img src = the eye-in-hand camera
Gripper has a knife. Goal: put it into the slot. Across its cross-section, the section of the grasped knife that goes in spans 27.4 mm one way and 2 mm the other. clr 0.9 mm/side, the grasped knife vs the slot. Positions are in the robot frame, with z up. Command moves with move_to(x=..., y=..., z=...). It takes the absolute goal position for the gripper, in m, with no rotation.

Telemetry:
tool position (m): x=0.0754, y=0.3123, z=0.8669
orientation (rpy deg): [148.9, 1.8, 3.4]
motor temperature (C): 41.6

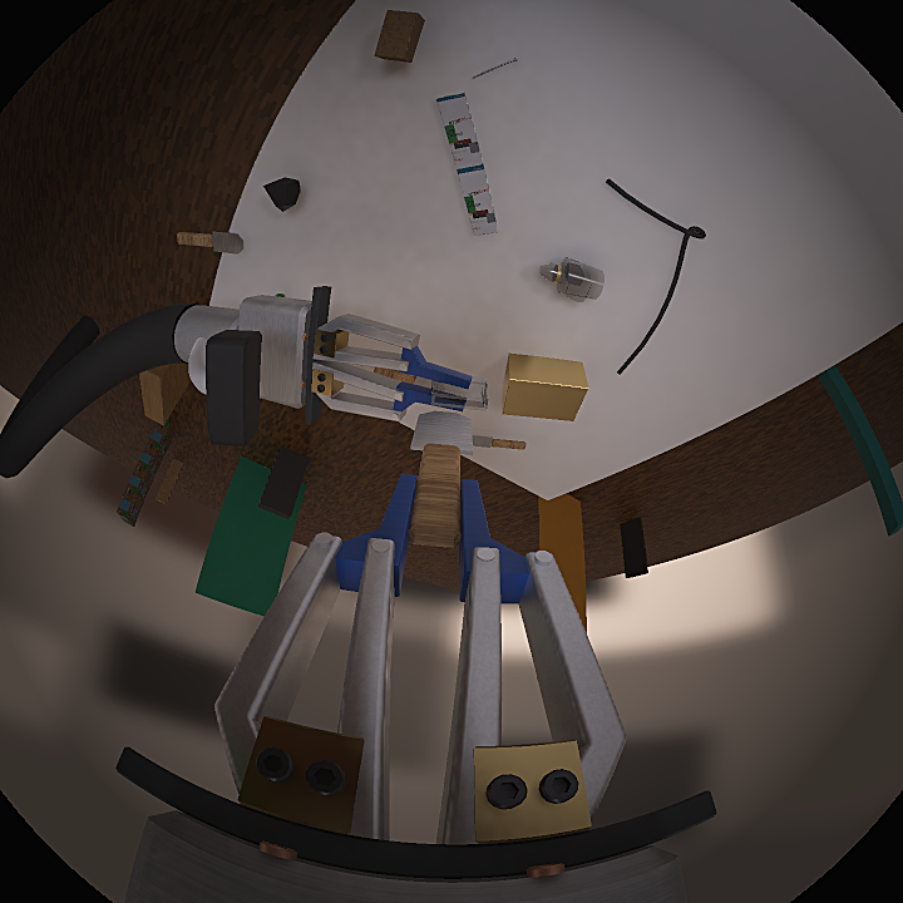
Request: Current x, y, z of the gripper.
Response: x=0.0754, y=0.3123, z=0.8669
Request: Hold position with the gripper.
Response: move_to(x=0.0754, y=0.3123, z=0.8669)
